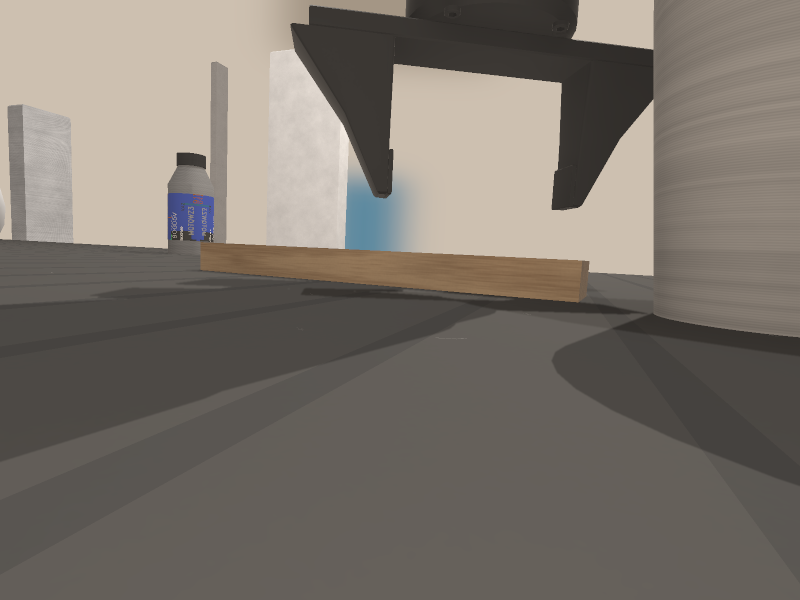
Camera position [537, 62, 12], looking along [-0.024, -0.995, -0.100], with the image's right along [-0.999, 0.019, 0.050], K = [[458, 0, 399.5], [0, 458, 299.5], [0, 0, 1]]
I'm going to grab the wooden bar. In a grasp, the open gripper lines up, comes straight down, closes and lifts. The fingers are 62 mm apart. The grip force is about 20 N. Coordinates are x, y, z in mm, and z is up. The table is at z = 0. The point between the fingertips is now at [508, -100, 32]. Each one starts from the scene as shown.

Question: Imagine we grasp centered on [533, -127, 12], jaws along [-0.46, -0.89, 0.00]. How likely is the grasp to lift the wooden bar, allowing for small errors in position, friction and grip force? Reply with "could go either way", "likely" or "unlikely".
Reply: could go either way

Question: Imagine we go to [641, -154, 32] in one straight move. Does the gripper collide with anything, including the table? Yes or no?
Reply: No

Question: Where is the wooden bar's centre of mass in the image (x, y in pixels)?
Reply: [371, 266]

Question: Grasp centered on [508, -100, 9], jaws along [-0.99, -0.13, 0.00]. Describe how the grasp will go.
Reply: A finger hits the wooden bar on the way in.

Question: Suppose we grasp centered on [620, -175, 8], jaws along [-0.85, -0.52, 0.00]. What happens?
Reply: It slips out as the fingers close.

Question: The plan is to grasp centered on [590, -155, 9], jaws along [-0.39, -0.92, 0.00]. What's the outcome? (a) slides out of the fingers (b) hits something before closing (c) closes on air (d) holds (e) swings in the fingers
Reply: d
